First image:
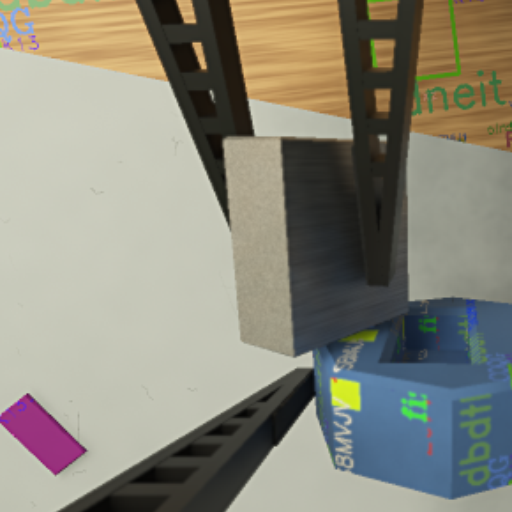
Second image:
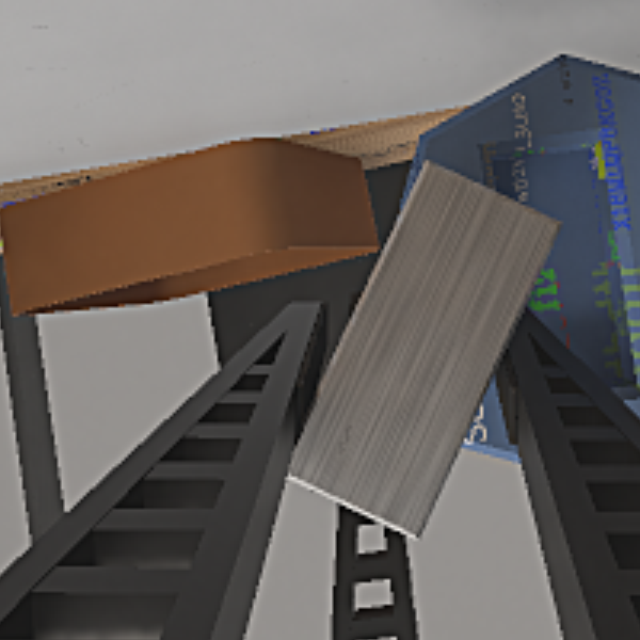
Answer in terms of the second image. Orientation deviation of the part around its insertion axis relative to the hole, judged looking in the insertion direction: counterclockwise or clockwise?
clockwise
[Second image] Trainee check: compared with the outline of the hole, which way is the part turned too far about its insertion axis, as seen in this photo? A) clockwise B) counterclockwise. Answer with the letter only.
A
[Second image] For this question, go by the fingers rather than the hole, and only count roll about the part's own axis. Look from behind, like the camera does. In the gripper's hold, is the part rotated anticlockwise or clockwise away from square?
It's rotated clockwise by 25 degrees.
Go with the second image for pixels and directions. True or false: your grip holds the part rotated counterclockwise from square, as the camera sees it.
False
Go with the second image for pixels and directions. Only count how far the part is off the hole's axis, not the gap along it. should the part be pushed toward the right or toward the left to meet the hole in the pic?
toward the right
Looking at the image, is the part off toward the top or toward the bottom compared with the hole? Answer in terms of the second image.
It's off toward the bottom of the image.
